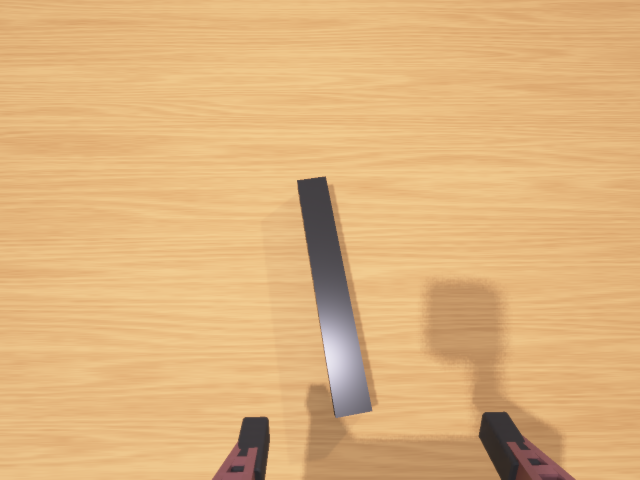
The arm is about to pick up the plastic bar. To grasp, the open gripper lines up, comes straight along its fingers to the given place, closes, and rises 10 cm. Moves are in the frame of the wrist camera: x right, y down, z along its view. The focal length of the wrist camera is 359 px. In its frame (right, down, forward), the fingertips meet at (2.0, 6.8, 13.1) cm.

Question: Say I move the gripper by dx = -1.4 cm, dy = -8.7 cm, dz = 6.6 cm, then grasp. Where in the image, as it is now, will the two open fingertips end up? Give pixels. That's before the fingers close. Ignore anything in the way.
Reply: (261, 206) and (402, 204)

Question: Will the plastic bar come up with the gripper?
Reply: No.

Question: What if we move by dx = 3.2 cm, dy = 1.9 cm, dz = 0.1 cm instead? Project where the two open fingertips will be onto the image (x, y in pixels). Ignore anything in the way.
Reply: (356, 478) and (563, 473)
